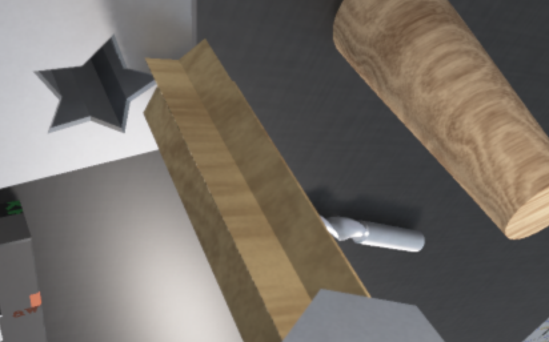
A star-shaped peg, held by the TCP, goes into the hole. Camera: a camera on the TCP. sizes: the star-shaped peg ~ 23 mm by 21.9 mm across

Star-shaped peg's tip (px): [185, 83]
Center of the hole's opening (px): [98, 91]
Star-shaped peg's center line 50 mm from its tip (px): [258, 218]
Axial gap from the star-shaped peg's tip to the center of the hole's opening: 2.1 mm
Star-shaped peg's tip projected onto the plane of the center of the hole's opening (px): [181, 77]
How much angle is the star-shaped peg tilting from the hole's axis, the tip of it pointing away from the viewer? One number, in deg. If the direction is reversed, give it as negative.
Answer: 11.1
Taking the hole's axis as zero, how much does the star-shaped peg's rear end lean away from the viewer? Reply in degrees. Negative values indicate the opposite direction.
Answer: -11.1
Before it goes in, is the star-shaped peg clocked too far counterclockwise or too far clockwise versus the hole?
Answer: clockwise
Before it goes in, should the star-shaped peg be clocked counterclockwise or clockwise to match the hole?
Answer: counterclockwise
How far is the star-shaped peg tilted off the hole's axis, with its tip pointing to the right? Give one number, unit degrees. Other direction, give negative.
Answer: 0.9
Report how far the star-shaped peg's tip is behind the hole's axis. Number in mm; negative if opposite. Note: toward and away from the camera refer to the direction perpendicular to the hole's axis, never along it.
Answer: 6.4
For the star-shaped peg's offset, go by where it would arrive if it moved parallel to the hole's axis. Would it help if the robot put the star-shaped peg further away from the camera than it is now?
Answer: No
